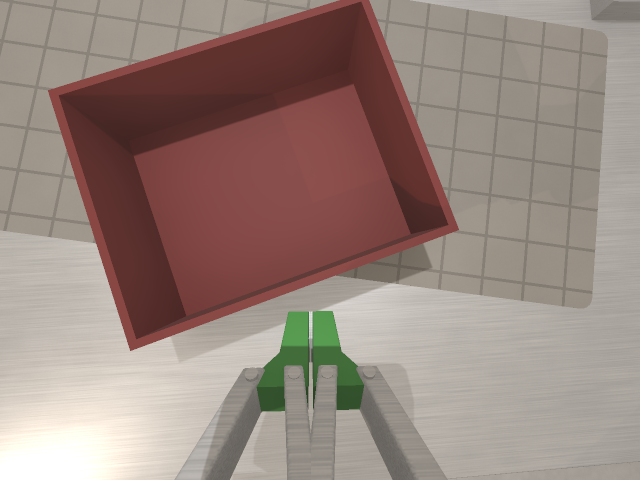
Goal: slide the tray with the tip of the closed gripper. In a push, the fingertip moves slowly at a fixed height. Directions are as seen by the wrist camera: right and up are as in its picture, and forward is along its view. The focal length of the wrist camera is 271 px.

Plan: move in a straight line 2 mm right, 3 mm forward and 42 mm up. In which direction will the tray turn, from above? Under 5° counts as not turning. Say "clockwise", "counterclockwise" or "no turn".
counterclockwise

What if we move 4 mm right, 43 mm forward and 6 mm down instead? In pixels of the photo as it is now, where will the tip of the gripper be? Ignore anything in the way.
[319, 312]

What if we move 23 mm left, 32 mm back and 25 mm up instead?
[244, 281]

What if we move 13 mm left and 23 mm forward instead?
[289, 311]

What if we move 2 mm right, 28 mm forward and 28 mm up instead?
[315, 260]

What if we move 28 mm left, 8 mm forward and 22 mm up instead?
[255, 274]

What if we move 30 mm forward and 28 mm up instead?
[312, 260]
